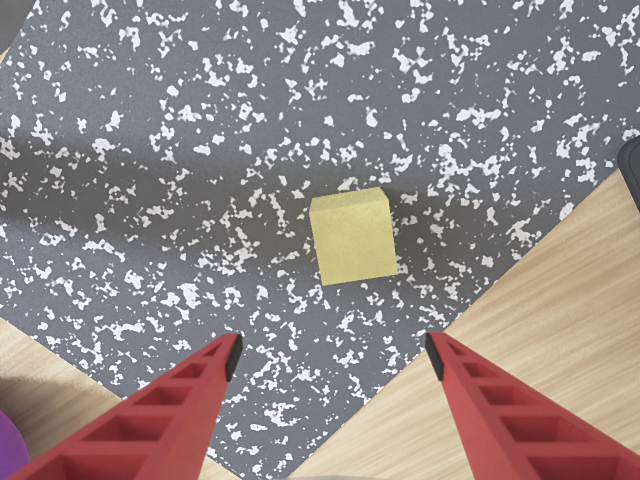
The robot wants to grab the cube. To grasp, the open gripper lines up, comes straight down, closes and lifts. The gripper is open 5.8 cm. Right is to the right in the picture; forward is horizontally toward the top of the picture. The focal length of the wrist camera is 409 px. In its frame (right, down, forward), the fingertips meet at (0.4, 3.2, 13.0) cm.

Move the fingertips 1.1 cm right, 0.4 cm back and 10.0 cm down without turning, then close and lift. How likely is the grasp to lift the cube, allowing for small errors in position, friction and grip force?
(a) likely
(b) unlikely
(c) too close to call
a

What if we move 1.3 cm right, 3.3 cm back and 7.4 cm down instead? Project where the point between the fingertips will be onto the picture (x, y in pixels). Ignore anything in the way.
(357, 322)

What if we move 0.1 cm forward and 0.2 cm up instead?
(333, 340)
